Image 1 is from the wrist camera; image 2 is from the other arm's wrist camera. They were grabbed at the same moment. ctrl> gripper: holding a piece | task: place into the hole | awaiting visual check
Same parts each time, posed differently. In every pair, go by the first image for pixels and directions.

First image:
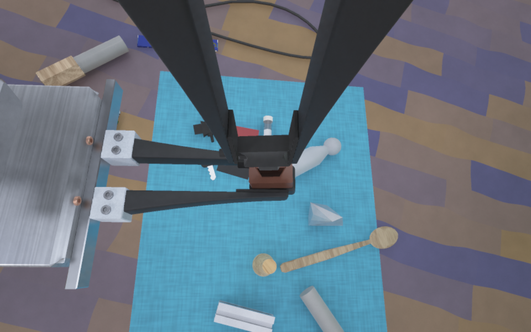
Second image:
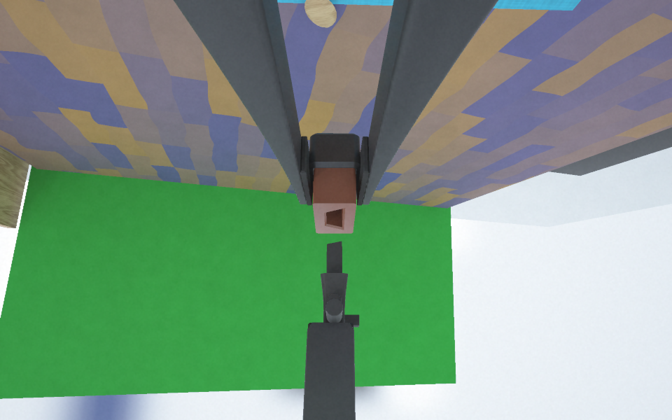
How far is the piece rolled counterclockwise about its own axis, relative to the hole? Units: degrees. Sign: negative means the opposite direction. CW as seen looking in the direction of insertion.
0
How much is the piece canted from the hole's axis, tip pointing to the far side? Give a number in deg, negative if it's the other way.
0
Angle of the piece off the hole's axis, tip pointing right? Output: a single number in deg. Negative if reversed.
0
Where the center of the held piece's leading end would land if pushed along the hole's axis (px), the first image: x=270, y=171
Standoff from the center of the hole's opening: 10 mm

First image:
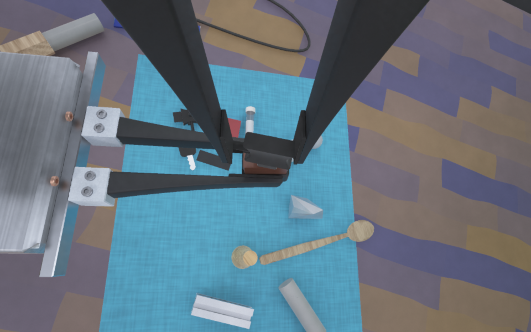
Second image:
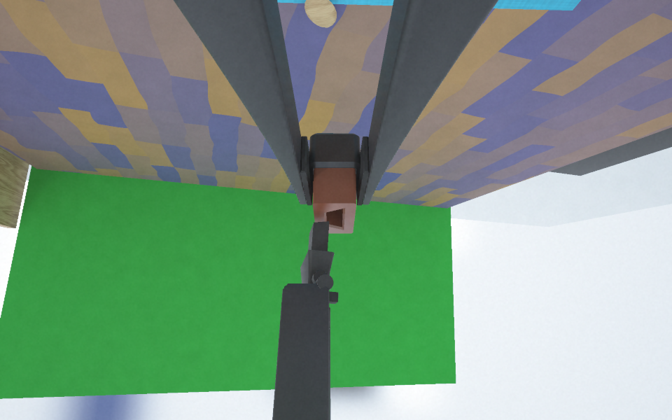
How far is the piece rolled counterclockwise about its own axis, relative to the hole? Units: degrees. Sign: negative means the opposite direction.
-11
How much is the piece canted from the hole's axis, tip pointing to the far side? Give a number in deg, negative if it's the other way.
2
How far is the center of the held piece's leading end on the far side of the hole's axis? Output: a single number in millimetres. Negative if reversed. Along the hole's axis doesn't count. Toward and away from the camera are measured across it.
-5
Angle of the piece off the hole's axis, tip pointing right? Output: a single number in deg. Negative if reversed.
-2
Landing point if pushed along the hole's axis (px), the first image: x=267, y=165
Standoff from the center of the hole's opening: 2 mm

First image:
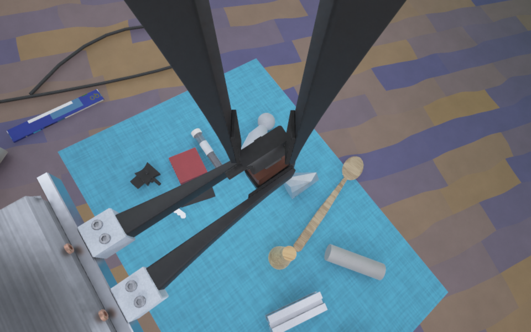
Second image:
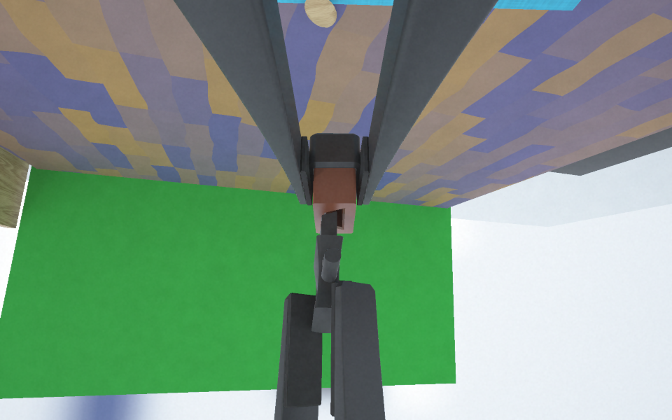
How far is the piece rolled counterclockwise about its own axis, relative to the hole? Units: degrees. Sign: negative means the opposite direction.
-5
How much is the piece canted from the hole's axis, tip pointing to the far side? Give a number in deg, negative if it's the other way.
5
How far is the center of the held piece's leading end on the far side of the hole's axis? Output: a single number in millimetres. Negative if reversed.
-2
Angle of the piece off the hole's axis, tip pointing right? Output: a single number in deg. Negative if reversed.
7
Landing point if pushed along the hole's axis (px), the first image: x=271, y=161
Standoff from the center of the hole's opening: 1 mm

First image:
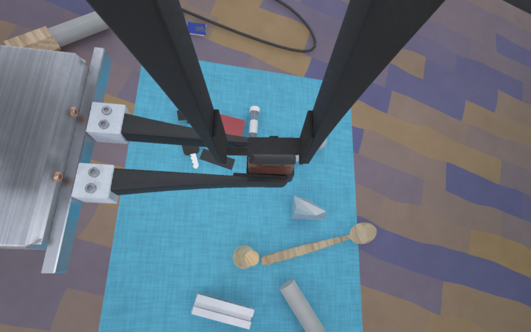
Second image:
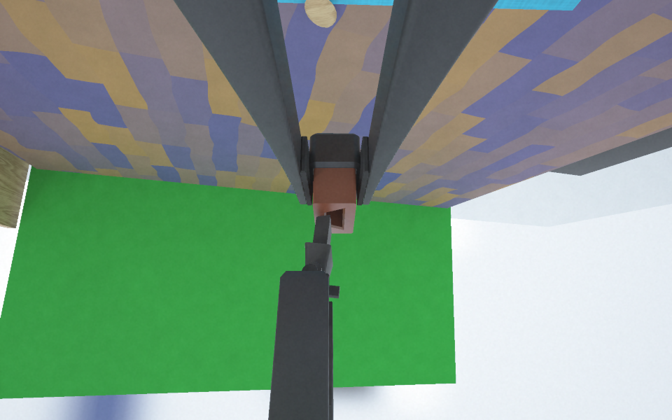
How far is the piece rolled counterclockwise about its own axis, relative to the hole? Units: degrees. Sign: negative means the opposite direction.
1
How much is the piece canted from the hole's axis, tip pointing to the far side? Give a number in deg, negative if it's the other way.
6
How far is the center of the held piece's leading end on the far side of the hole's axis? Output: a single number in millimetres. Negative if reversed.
-3
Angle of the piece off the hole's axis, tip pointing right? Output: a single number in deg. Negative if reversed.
-1
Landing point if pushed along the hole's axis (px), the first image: x=271, y=162
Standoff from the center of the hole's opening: 1 mm

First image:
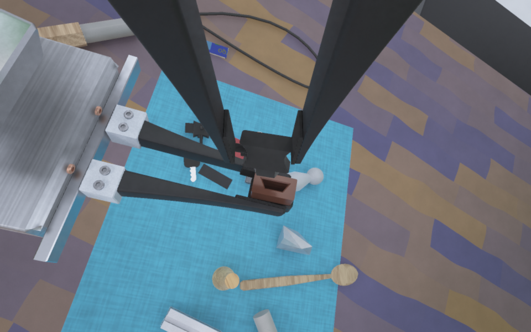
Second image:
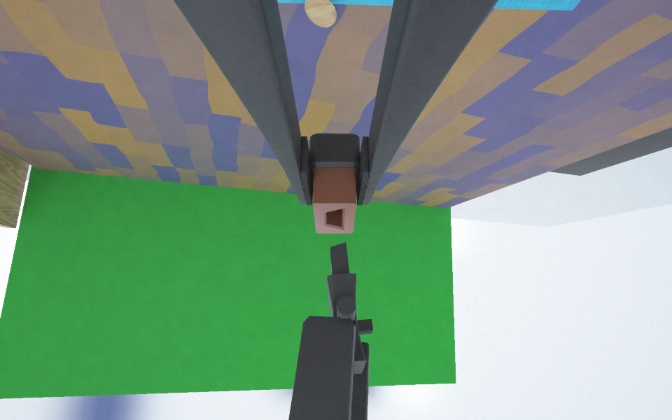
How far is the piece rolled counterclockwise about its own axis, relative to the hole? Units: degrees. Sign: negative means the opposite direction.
0
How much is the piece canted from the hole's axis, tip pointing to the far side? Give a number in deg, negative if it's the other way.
-4
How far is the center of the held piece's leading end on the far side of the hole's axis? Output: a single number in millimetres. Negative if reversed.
0
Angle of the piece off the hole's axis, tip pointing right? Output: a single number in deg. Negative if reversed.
6
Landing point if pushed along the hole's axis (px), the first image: x=263, y=181
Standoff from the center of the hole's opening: 13 mm

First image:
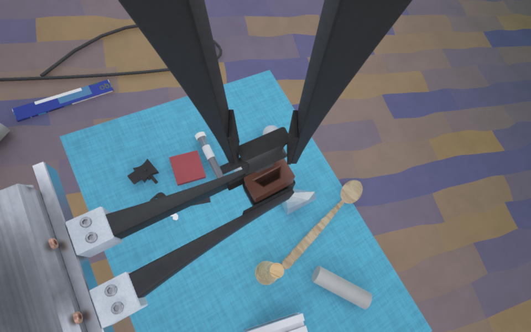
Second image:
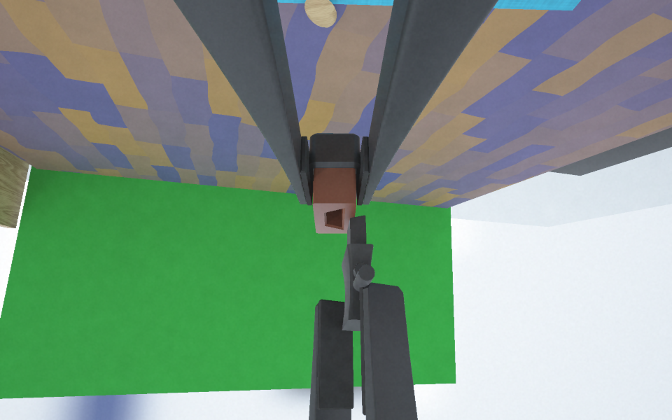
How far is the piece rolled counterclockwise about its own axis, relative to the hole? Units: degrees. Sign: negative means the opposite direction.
-3
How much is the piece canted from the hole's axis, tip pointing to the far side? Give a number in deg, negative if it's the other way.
0
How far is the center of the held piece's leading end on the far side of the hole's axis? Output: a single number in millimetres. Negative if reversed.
6
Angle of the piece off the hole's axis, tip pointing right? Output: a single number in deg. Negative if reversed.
0
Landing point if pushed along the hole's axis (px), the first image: x=263, y=166
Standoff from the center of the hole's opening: 1 mm
